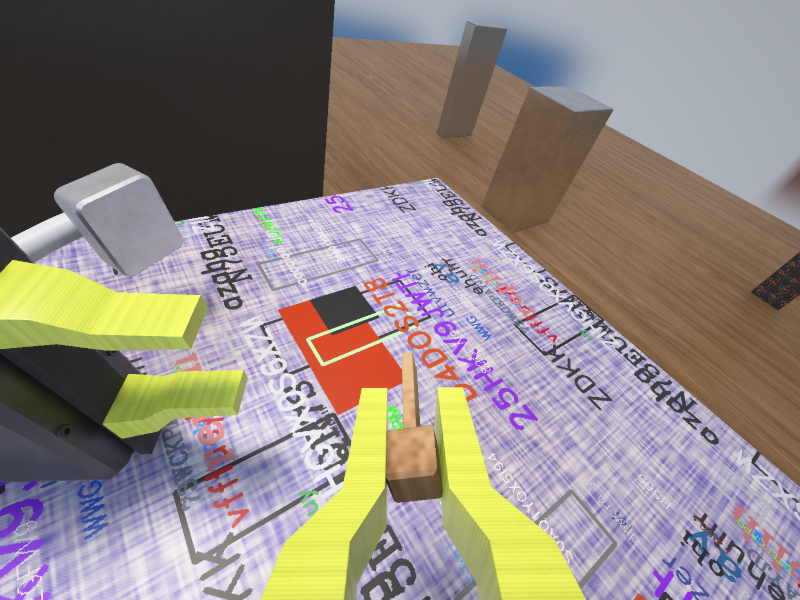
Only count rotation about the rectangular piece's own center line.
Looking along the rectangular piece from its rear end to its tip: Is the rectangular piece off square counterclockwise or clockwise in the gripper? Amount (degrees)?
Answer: Counterclockwise, 11 deg

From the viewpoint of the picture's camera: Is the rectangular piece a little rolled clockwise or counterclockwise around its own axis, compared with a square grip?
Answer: Counterclockwise

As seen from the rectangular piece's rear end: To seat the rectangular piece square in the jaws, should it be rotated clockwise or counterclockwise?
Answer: Clockwise

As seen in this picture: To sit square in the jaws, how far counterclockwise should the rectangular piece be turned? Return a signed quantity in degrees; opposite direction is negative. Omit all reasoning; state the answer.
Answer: -11
